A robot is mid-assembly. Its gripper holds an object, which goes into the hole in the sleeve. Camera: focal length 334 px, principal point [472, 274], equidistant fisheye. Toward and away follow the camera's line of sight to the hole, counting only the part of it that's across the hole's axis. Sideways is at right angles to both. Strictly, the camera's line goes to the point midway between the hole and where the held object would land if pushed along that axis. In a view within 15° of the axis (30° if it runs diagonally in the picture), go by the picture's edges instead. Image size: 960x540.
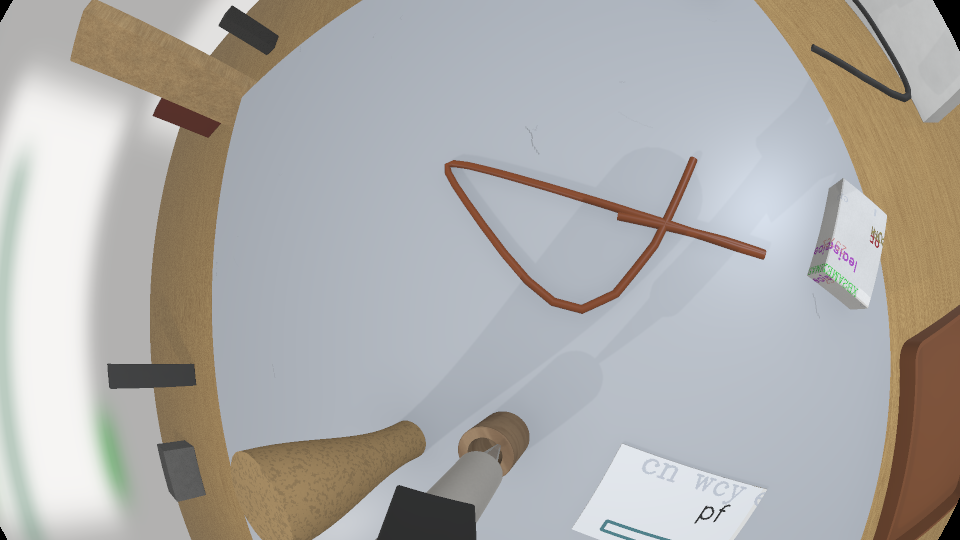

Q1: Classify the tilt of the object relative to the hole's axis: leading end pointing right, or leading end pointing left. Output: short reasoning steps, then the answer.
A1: Leading end at [498, 446]
30 mm back along its center line: [474, 478]
If it were straight, that would be at [467, 475]
The difference has a component of 6.7 px right
At about 2.93 px/mm, that's 6.7 / 2.93 = 2.3 mm
Its back end leans asin(2.3 / 30) = 4° that way, so its leading end points left
=> Left

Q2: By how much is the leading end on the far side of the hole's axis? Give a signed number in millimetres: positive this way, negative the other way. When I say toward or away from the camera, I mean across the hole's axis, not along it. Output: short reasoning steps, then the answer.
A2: Leading end at [498, 446], hole at [484, 454]
Gap along the axis ≈ 0.2 mm
Pushed straight in, it lands at [498, 446]
Its miss has a component of 15.5 px towards the camera
Scale that way ≈ 2.04 px/mm
Offset = 15.5 / 2.04 = 7.6 mm
=> -7.6
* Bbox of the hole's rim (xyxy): [467, 437, 502, 470]
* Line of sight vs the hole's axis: 32 deg
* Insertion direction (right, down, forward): [0.41, 0.12, 0.91]
